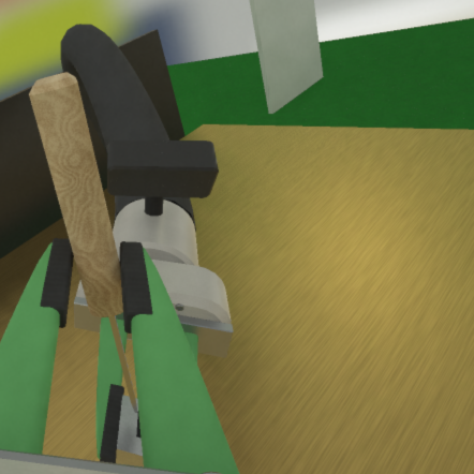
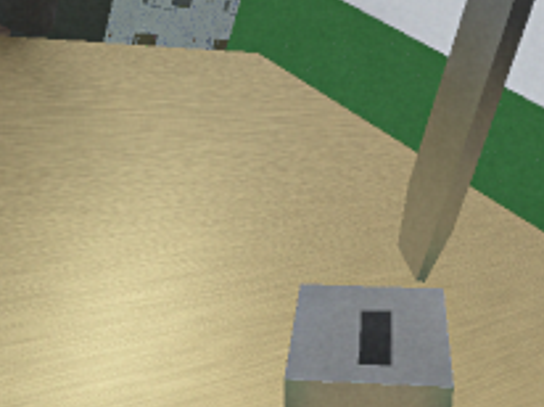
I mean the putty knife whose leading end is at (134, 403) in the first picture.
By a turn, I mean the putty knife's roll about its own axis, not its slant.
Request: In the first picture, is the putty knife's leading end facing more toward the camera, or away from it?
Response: away
